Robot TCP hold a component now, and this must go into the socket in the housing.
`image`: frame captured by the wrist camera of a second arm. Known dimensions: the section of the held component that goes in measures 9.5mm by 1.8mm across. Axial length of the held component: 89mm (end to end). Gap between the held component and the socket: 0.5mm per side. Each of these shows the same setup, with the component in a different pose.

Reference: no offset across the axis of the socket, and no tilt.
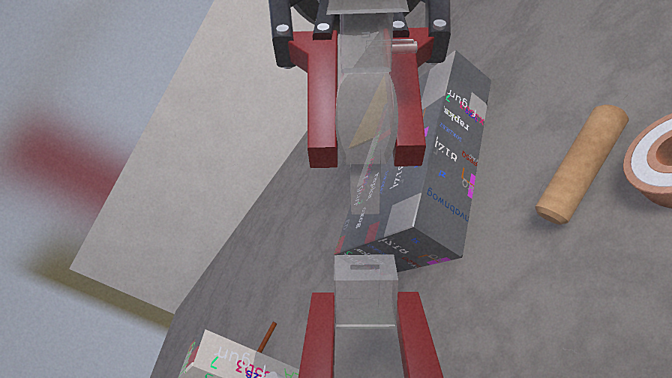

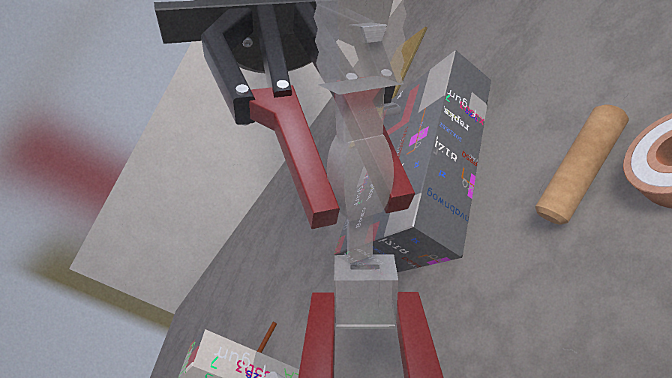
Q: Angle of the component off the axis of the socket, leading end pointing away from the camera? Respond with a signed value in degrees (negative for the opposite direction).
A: 0
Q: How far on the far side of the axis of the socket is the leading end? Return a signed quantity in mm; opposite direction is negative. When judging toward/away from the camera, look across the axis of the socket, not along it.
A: 0.7

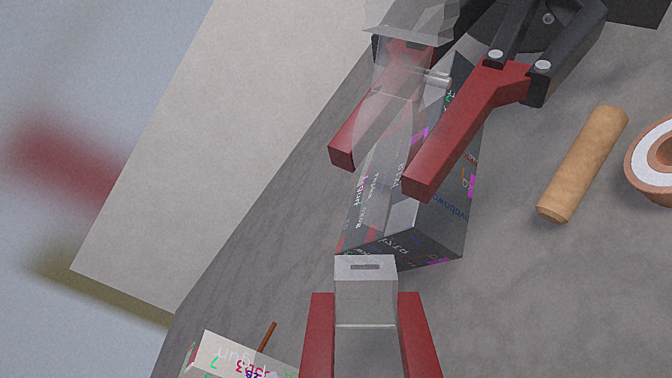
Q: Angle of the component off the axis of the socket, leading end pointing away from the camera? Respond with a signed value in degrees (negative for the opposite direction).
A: 4
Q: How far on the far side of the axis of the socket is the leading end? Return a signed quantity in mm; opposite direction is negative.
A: -0.1

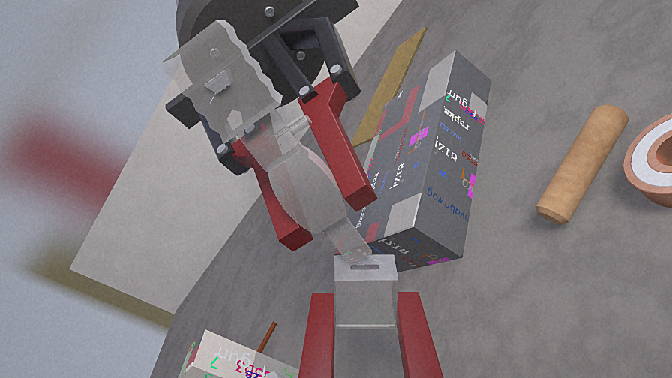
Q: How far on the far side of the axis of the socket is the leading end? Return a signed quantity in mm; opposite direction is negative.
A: 1.7

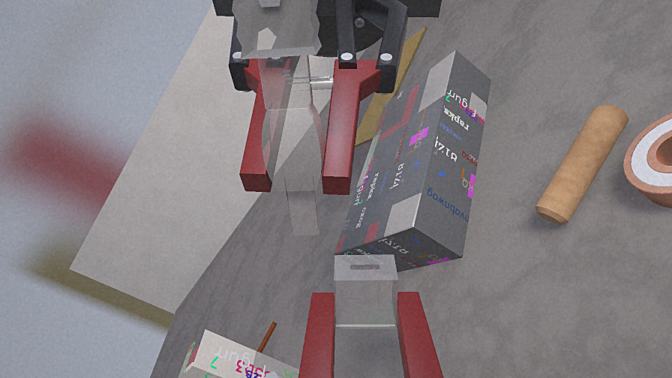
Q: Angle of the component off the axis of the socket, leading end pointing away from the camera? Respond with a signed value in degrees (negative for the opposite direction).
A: 1
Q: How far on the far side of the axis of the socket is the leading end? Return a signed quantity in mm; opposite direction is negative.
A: 3.6

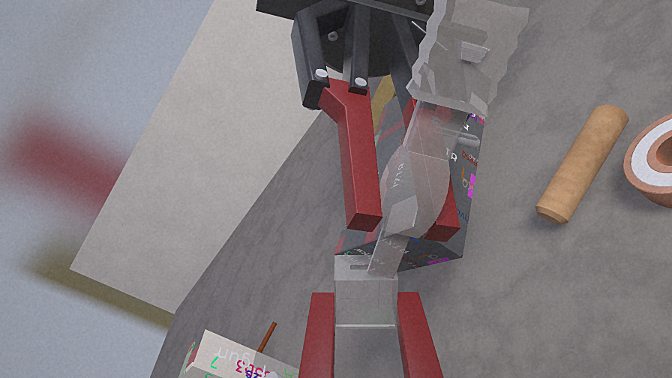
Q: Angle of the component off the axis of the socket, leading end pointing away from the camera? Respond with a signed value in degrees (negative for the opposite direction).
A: -3
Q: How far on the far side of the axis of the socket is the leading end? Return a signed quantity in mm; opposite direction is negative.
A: -5.7
